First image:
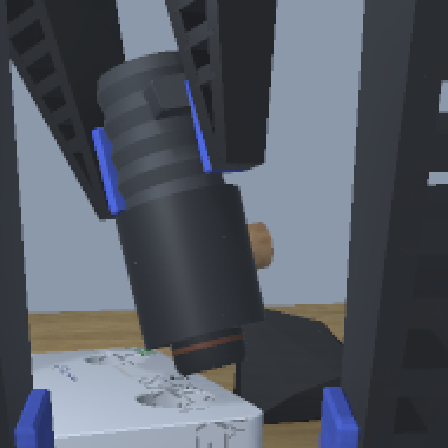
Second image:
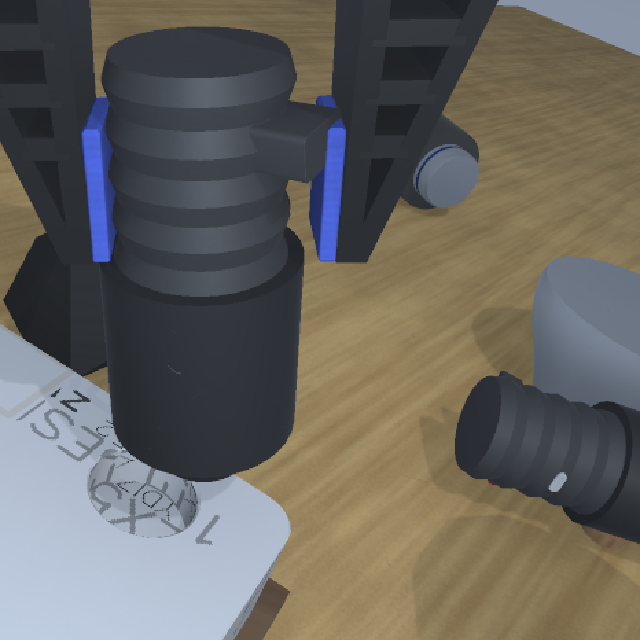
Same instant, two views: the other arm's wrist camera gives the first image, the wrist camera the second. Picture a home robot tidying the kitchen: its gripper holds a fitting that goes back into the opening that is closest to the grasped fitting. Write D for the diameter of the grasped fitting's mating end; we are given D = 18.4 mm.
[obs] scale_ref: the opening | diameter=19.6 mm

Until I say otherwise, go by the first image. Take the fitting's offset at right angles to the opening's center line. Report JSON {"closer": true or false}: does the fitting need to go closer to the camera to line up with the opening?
{"closer": false}
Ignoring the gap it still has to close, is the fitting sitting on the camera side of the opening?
Yes
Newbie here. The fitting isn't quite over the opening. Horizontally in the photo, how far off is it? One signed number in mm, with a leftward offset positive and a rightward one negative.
-9.8 mm
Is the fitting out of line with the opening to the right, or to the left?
right
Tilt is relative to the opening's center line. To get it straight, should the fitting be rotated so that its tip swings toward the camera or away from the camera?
Away from the camera
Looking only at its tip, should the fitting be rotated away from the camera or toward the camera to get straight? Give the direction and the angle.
Away from the camera, 12°
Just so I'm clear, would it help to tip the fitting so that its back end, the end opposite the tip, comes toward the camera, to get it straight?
Yes
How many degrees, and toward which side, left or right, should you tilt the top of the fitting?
13 degrees, right
